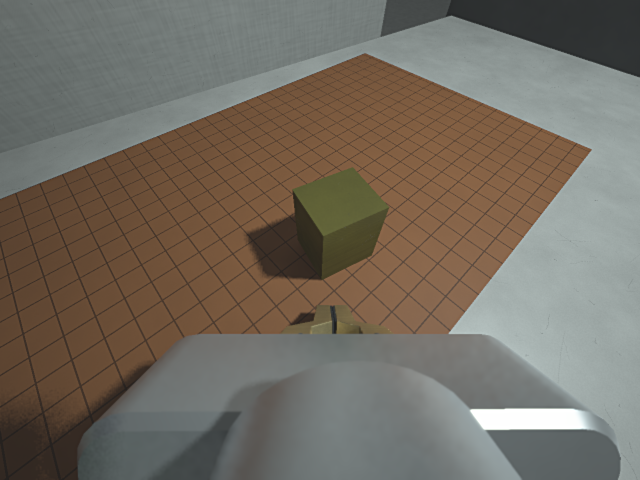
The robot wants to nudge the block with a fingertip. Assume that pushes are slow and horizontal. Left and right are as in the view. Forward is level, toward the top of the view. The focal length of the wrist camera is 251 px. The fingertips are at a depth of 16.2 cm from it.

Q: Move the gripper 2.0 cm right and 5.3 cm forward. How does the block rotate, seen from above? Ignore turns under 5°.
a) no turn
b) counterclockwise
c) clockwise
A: b

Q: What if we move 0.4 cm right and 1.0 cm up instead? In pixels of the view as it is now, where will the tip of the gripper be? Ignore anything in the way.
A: [339, 311]

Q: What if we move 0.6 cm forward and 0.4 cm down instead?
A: [331, 309]

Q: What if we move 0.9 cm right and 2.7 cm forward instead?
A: [343, 278]
